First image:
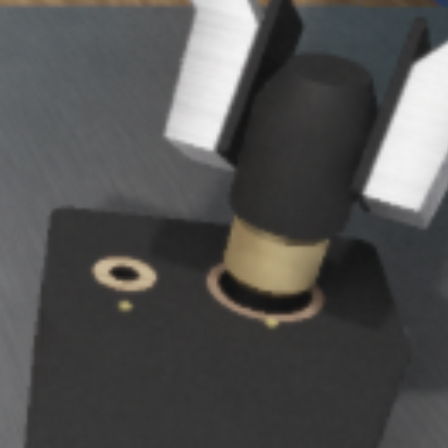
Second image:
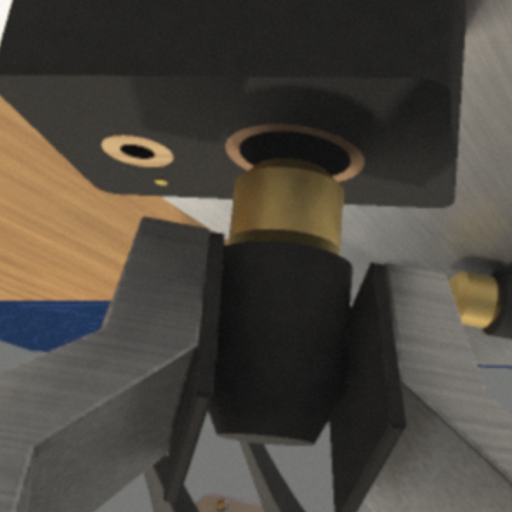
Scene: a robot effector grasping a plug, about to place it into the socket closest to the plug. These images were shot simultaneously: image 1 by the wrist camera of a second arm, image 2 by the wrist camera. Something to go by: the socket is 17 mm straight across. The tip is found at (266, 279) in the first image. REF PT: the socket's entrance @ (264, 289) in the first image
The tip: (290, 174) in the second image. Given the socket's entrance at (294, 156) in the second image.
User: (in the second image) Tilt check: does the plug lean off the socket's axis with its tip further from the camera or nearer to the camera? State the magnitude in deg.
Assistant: 0 deg
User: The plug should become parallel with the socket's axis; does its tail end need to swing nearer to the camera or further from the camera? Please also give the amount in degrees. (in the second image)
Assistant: 0 deg
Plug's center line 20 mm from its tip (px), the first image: (297, 177)
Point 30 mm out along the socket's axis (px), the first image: (305, 133)
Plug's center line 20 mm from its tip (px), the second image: (278, 303)
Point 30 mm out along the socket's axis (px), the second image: (267, 353)
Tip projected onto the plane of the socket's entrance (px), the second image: (293, 158)
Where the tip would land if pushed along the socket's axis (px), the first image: (263, 291)
